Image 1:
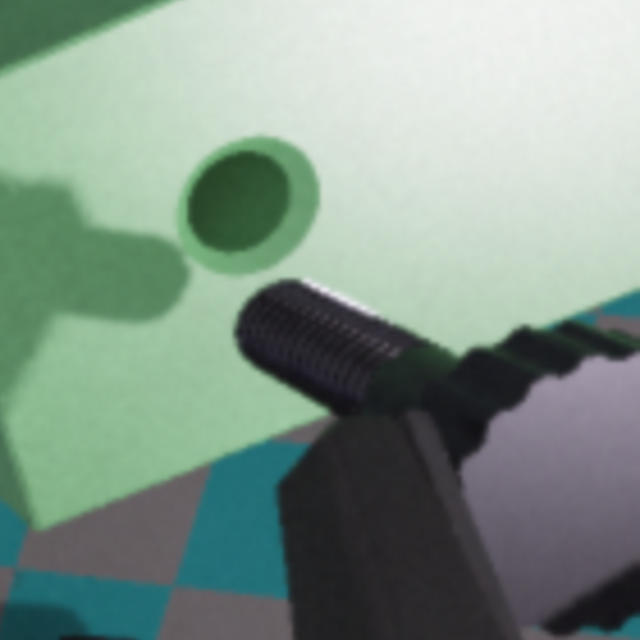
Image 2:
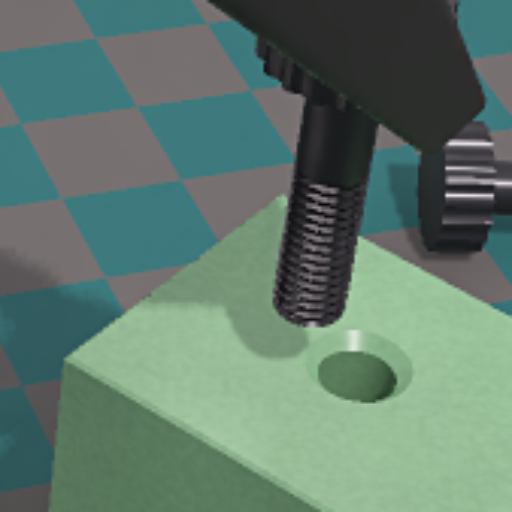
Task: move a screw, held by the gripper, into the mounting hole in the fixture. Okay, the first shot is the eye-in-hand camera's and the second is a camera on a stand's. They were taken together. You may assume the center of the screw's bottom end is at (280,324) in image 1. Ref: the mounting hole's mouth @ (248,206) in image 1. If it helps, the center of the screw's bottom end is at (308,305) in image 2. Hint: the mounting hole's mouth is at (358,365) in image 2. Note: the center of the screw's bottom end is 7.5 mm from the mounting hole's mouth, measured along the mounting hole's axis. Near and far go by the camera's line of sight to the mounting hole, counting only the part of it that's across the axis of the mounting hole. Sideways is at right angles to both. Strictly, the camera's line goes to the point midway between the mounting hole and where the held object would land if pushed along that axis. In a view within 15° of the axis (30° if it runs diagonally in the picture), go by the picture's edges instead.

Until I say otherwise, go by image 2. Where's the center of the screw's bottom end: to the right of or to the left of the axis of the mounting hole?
left
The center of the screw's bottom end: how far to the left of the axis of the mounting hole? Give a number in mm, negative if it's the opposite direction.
4.9
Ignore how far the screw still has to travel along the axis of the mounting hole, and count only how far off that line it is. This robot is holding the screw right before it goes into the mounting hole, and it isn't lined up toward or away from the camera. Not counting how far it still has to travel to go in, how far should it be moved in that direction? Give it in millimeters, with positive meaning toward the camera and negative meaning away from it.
-2.7 mm
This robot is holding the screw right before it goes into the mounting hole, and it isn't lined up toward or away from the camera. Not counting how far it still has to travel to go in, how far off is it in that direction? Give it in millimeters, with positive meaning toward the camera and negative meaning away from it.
+2.7 mm
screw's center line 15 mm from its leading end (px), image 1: (424,401)
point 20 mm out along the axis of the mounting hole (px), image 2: (395,172)
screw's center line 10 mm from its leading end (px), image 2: (325,207)
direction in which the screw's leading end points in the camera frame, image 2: [-0.08, 0.76, 0.65]
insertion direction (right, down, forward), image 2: [-0.08, 0.76, 0.65]
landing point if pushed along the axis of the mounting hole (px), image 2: (296,376)
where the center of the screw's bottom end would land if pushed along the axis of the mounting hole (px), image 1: (220,291)
